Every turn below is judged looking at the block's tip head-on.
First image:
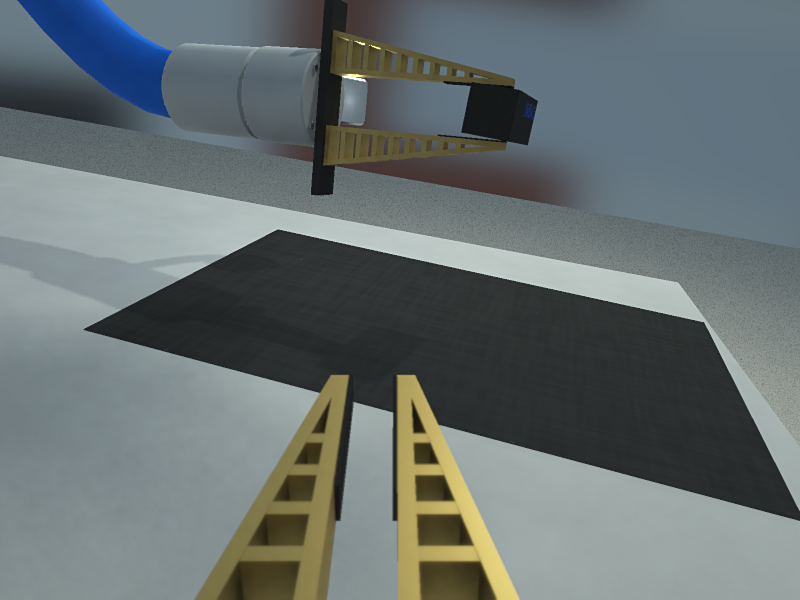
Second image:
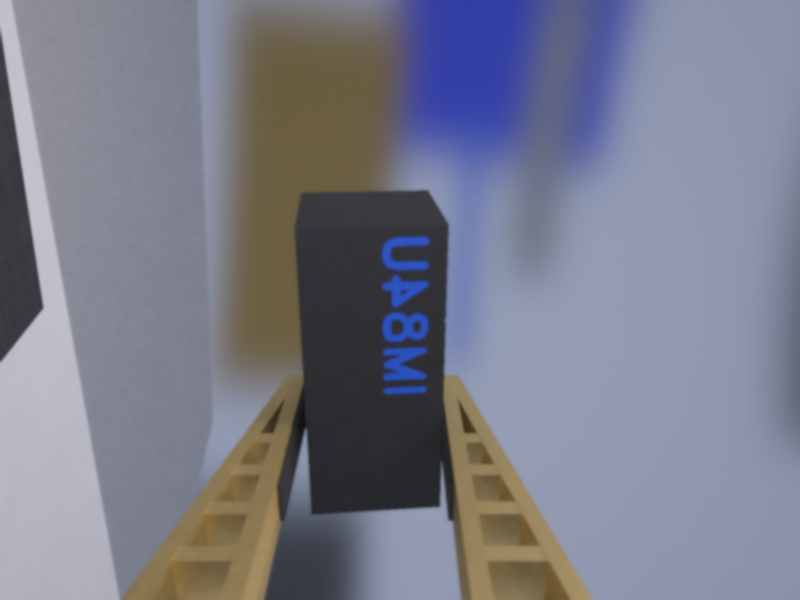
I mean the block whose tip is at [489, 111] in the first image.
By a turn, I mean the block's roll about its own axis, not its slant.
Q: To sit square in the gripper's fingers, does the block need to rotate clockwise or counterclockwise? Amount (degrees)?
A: counterclockwise, 5°
